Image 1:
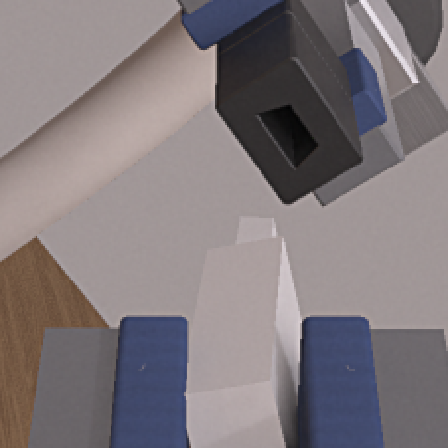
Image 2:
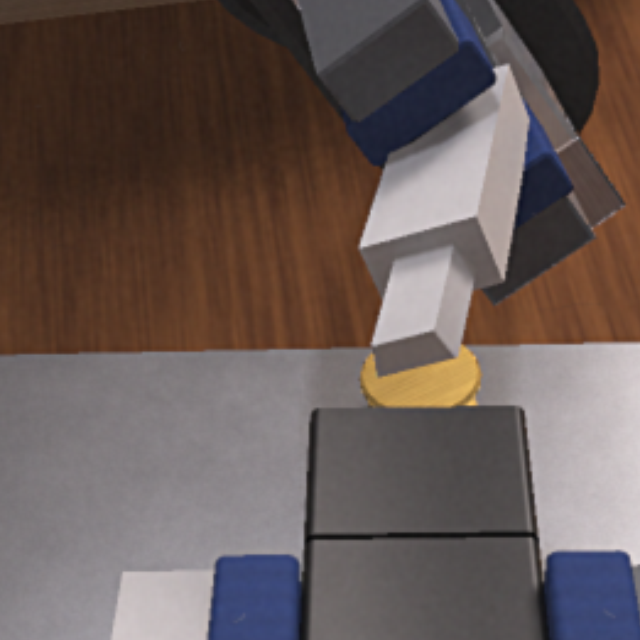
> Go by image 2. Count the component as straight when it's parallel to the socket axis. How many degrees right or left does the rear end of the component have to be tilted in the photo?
9° left.
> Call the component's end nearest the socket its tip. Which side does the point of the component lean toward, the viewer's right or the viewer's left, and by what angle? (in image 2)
The viewer's left, 9°
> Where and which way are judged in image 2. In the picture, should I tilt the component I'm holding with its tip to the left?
No
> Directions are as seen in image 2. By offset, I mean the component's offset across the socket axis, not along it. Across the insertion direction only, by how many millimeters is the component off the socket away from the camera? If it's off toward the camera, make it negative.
+6 mm
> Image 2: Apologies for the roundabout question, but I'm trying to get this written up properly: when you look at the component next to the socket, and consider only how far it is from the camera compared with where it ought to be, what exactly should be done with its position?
Move it closer to the camera
